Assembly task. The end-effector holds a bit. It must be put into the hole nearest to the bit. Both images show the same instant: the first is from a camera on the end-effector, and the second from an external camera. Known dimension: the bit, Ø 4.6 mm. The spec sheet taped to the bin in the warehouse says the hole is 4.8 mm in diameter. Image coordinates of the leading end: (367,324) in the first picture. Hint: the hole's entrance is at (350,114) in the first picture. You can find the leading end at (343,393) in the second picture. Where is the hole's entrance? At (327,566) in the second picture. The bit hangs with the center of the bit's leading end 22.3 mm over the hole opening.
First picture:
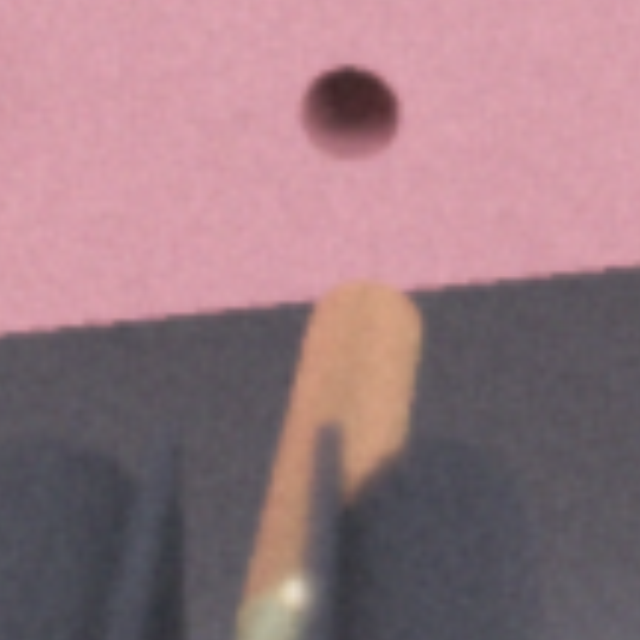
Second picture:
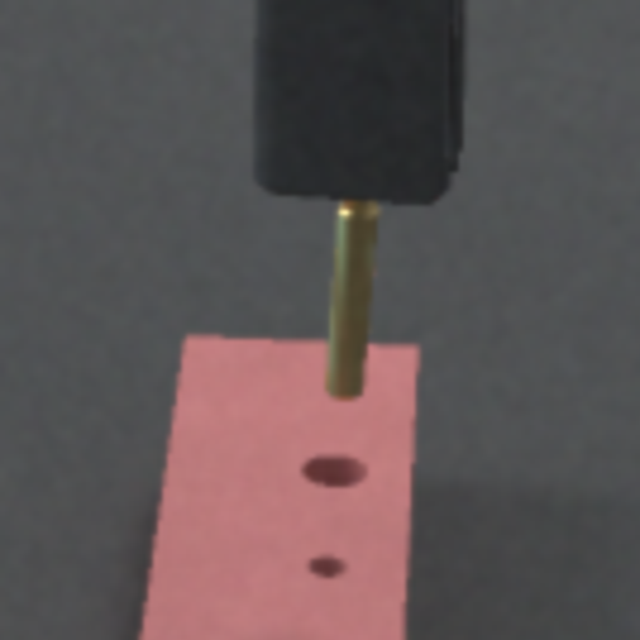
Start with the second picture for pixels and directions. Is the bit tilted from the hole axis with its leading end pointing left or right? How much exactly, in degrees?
2.2° left
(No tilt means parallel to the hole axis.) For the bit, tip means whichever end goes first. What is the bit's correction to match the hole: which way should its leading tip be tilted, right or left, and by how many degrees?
Right, 2.2 degrees
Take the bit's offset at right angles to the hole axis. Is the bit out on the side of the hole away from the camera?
Yes
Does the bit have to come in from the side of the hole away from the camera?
Yes
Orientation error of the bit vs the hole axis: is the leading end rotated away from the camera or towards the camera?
away
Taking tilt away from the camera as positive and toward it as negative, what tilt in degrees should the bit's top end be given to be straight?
+2.9°
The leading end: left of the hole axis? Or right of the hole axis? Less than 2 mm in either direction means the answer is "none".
none
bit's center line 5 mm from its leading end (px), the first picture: (355,380)
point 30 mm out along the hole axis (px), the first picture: (307,382)
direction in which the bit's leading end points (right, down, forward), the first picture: [0.06, -0.44, 0.89]
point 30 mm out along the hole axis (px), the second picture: (335,340)
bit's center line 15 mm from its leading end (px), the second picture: (353,281)
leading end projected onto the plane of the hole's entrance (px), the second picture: (337,559)
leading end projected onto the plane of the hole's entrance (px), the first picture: (390,133)
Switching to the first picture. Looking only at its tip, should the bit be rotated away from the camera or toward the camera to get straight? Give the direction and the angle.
Away from the camera, 2.9°
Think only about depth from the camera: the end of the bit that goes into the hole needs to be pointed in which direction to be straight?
Away from the camera
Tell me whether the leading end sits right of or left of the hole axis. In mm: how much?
2.0 mm right
